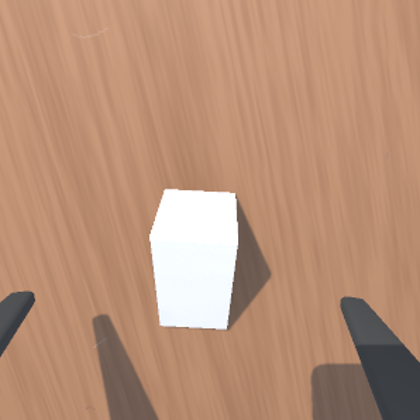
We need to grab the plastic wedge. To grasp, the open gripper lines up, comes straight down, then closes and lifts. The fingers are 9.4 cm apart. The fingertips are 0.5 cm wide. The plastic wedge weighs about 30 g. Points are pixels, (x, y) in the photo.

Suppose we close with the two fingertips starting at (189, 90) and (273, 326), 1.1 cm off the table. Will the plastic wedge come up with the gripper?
No
